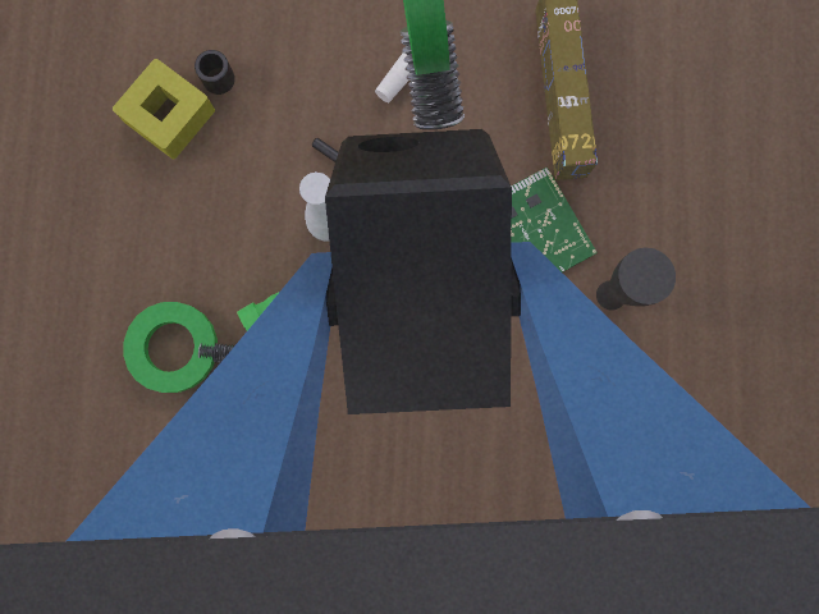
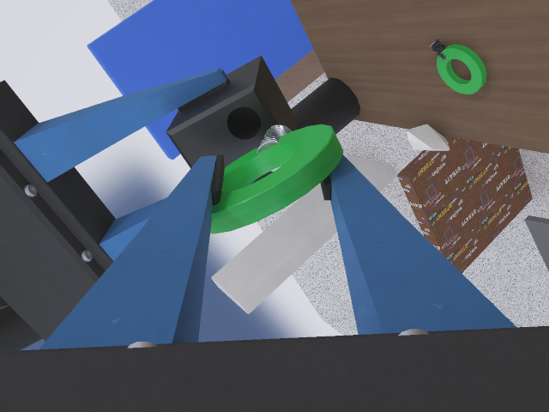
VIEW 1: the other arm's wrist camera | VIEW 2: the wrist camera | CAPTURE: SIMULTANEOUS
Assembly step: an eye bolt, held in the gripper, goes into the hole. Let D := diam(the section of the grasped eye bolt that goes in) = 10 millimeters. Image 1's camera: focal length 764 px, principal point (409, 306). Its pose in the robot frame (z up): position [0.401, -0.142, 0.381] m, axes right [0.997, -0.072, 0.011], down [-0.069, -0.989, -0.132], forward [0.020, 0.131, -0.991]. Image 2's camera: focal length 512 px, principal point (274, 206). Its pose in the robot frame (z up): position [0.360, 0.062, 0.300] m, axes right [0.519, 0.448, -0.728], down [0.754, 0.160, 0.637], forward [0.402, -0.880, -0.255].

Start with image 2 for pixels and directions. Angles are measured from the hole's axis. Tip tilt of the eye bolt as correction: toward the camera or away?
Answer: As correction, the tip should be tilted 2° toward the camera.
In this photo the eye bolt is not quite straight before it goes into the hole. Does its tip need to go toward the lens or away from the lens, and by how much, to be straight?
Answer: Toward the lens, 2°
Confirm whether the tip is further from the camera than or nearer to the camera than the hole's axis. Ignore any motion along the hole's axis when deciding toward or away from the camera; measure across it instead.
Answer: further
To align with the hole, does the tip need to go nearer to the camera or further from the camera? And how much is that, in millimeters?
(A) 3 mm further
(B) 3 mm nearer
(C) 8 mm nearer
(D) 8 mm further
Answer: B
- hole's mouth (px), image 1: (388, 144)
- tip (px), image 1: (439, 121)
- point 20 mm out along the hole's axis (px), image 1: (381, 27)
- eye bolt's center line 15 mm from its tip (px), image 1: (428, 40)
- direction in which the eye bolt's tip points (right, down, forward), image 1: [0.15, 0.85, 0.50]
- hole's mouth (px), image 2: (244, 123)
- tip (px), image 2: (279, 138)
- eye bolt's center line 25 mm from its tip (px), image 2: (268, 166)
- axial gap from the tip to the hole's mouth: 2 mm
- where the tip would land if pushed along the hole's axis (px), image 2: (279, 136)
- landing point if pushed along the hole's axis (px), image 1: (439, 131)
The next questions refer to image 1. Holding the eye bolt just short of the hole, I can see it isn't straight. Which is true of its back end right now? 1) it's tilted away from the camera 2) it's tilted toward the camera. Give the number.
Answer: 2
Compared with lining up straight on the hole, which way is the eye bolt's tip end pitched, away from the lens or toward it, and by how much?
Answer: Away from the lens, 4°
